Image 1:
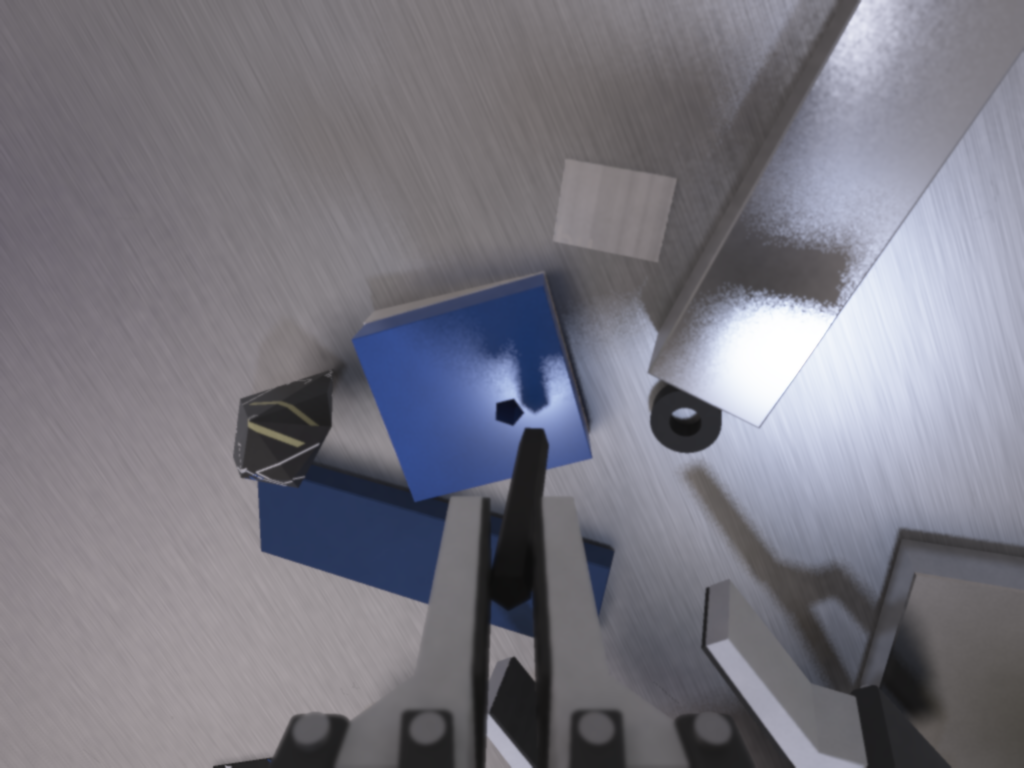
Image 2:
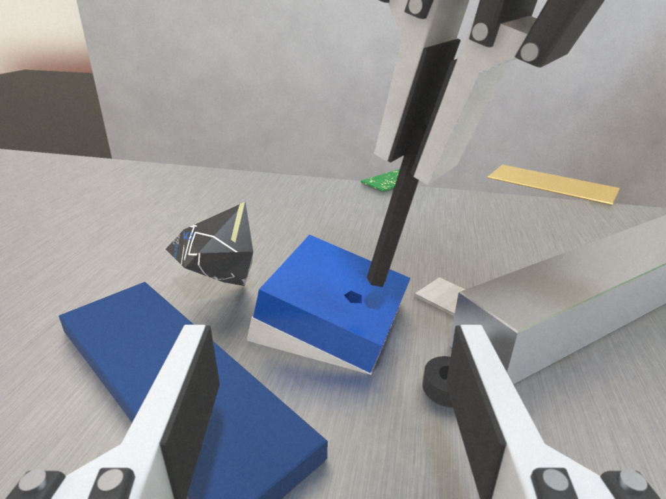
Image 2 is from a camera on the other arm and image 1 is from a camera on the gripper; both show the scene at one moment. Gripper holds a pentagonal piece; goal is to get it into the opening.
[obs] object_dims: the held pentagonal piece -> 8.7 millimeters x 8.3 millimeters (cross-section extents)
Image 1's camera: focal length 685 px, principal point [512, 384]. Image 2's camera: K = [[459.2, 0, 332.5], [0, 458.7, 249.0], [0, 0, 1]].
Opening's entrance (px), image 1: [508, 412]
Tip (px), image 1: [534, 439]
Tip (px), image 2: [376, 281]
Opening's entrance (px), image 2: [353, 297]
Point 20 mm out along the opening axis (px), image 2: [366, 264]
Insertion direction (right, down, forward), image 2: [-0.25, 0.80, 0.55]
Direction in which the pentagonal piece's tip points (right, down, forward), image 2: [-0.21, 0.83, 0.51]
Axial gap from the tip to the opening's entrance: 0.0162 m
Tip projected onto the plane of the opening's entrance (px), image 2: [365, 308]
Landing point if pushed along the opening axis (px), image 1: [534, 417]
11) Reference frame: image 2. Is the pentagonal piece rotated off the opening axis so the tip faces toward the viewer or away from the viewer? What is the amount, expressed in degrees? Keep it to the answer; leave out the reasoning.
2 degrees toward
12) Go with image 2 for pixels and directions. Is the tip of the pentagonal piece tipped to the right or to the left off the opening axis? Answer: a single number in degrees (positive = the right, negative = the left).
3
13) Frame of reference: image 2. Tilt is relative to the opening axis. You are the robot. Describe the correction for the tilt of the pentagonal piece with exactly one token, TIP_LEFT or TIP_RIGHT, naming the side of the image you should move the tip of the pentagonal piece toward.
TIP_LEFT
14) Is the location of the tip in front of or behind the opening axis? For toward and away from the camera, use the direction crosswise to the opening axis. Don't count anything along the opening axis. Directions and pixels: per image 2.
In front
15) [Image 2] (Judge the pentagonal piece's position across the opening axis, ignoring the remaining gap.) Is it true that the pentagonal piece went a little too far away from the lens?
No
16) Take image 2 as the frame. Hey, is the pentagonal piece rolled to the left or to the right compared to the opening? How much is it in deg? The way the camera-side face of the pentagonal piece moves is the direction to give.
17 degrees left
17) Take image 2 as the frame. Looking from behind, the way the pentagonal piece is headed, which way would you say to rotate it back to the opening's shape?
Counterclockwise.
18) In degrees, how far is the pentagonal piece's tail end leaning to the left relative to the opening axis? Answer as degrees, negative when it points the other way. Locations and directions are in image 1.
3
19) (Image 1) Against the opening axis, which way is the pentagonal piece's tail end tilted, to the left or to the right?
Left
